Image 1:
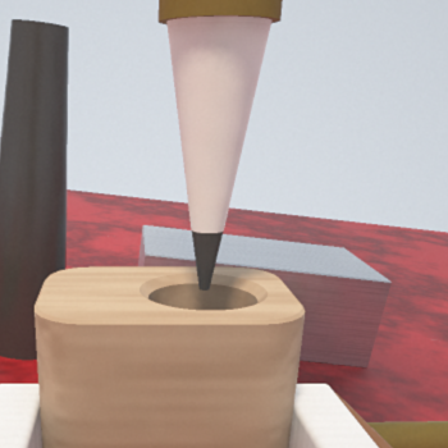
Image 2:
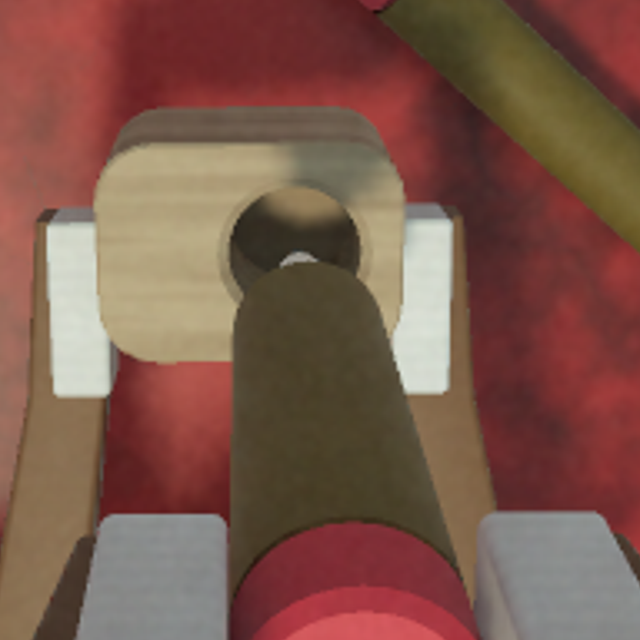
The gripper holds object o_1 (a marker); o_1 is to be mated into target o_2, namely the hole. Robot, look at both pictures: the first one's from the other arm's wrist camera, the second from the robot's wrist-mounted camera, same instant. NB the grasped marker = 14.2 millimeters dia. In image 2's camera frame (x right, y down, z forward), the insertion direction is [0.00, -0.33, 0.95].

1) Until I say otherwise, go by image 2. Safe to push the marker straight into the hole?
Yes. It's lined up and straight, so push it straight in.
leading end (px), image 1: [204, 288]
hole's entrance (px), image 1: [202, 290]
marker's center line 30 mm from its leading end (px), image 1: [217, 45]
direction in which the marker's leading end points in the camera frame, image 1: [0.00, 0.92, 0.39]
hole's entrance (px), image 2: [295, 255]
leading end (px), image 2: [296, 254]
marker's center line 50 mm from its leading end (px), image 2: [316, 392]
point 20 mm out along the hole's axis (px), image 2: [301, 300]
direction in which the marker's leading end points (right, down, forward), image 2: [0.00, -0.33, 0.95]
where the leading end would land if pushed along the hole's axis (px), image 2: [296, 254]
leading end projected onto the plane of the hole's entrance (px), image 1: [204, 290]

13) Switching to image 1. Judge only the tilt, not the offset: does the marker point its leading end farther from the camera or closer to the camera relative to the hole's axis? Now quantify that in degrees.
farther, 0.1°
